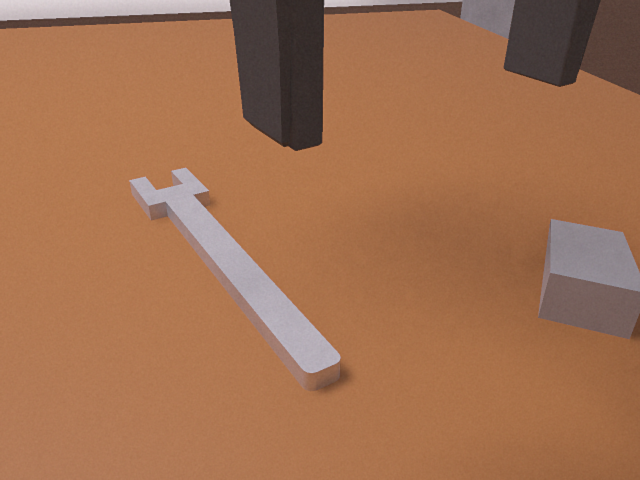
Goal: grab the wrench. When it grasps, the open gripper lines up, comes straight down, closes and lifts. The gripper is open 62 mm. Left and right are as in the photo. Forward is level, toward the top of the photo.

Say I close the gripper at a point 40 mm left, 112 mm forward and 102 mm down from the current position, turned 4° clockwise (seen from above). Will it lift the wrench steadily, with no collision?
No.
